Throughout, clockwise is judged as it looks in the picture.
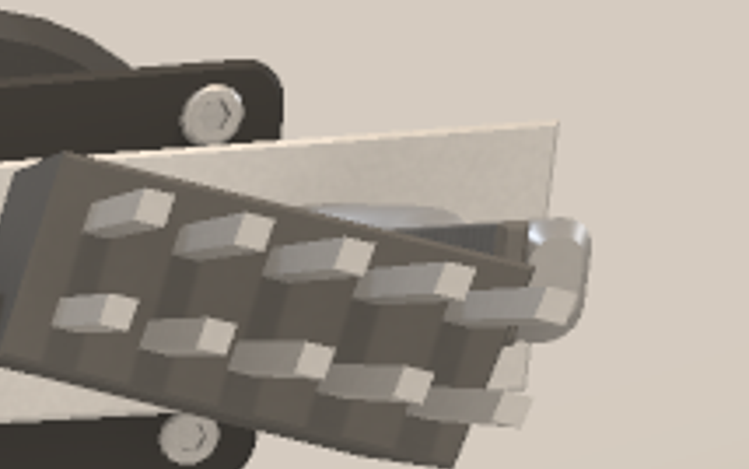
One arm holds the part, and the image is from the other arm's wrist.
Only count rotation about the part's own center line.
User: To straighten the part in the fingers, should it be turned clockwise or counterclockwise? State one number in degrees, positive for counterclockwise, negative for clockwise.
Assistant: +17

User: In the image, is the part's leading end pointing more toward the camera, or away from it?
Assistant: toward

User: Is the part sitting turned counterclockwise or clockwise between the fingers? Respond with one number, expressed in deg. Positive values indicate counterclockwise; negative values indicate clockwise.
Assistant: -17
